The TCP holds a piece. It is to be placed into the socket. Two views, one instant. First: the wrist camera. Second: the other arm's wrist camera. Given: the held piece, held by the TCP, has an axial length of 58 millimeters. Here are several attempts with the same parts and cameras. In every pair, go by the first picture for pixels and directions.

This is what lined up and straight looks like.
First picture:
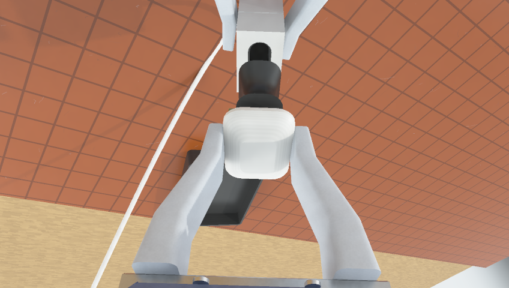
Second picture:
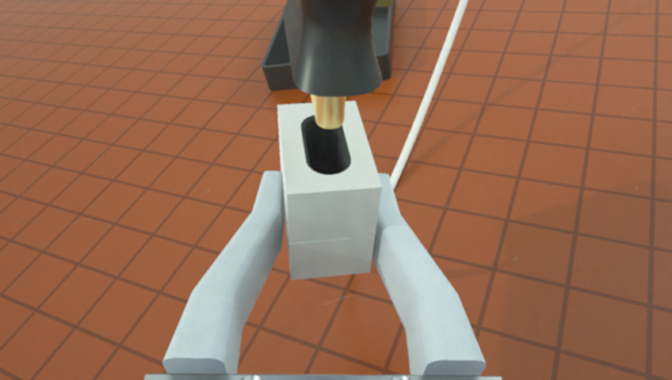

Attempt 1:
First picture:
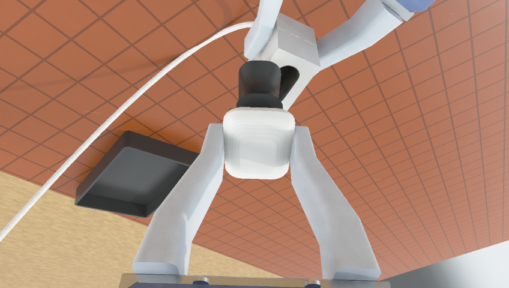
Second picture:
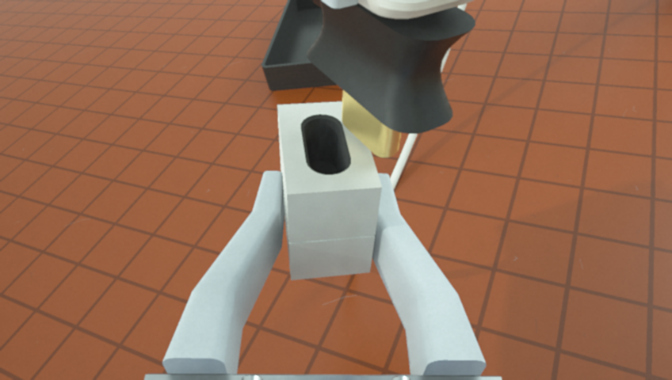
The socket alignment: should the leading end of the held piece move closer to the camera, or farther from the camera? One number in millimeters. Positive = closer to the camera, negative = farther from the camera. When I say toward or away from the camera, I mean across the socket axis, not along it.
-6.3
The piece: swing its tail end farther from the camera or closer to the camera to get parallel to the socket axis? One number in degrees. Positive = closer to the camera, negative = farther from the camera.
0
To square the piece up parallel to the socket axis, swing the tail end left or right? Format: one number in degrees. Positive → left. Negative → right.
0
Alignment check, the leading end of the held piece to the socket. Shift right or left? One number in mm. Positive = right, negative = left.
11.9
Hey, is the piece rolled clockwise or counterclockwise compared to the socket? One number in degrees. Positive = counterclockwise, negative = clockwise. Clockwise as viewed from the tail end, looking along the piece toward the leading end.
25
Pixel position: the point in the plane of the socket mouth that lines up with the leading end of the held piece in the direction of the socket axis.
(258, 77)

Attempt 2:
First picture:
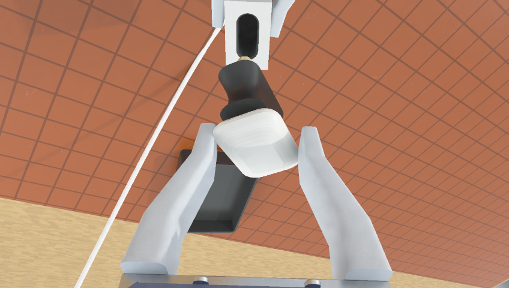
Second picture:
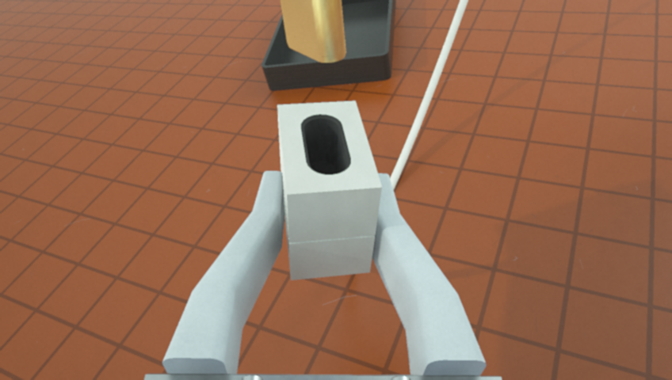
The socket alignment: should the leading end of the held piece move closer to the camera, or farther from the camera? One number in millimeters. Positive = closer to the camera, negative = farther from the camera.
6.3
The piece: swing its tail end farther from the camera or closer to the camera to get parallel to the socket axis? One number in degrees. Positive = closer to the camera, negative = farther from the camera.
10
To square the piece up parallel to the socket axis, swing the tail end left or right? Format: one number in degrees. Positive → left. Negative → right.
7
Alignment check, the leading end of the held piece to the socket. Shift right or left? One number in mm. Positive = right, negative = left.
-2.5
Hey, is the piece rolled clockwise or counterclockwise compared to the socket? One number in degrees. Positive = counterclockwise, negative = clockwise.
24
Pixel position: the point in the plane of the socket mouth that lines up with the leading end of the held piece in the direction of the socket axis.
(251, 47)

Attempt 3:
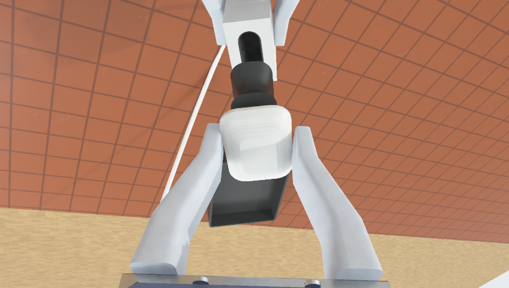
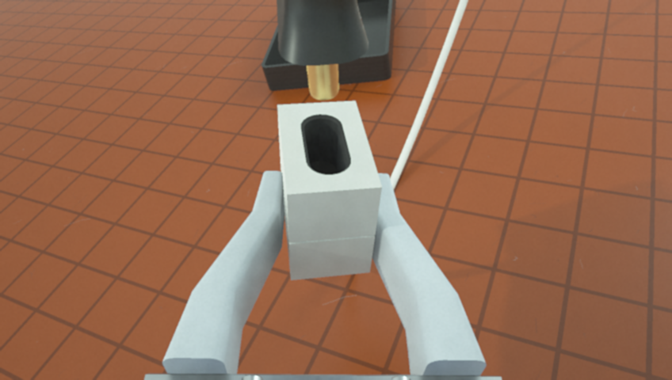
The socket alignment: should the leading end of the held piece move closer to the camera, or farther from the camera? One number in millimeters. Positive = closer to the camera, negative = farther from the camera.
5.1
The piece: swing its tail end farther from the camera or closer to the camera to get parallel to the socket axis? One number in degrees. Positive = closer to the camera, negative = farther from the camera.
-2
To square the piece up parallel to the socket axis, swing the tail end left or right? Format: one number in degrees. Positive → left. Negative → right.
4
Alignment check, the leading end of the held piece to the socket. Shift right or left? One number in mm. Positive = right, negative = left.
-1.5
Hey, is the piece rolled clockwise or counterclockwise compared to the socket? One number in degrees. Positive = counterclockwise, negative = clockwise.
-2
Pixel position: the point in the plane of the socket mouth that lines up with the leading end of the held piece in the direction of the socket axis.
(253, 61)
